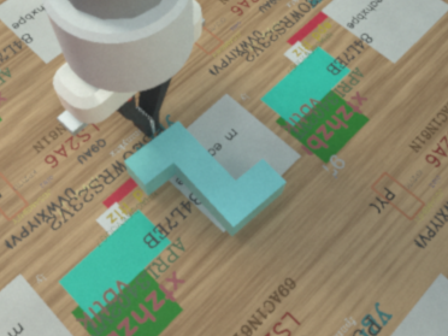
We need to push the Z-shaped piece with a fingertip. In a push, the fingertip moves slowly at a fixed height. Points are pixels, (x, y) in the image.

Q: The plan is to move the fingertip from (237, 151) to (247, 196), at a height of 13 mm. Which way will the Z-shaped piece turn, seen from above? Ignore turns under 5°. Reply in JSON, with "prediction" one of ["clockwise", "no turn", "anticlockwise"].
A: {"prediction": "clockwise"}
